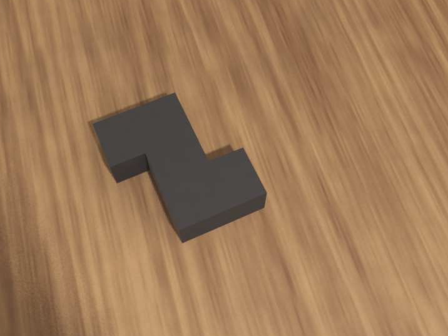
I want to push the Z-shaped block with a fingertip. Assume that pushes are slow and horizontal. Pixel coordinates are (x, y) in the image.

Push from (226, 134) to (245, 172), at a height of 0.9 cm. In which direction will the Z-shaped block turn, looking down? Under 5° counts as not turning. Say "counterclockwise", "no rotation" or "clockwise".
clockwise
